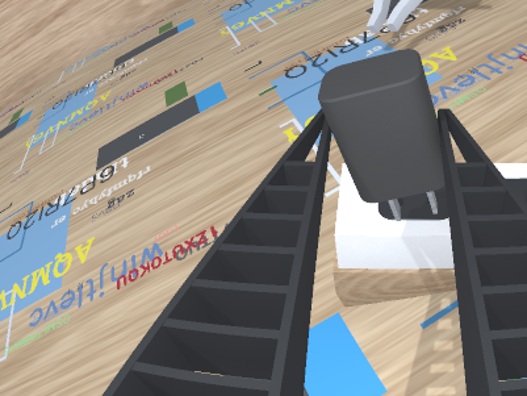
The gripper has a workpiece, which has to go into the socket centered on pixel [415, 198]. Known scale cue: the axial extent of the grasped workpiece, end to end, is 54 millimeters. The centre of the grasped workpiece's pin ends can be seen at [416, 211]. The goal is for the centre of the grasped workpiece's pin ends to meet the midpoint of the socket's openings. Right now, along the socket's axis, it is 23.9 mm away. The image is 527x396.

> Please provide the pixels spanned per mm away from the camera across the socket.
1.7

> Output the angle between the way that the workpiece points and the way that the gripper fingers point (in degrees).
91

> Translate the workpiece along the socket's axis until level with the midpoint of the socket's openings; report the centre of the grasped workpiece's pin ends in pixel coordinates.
[413, 255]

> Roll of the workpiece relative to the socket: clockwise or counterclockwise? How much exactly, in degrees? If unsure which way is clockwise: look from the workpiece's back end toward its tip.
0°

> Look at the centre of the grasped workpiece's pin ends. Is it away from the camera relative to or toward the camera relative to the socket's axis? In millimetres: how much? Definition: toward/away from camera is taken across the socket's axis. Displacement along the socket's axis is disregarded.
30.8 mm toward

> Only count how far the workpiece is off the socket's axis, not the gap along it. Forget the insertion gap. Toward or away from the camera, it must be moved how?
Away from the camera

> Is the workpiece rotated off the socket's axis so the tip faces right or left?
Right

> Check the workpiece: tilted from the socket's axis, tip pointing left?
No

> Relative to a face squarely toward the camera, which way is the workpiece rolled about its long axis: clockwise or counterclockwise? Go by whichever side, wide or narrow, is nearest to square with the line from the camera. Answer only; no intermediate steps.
Clockwise
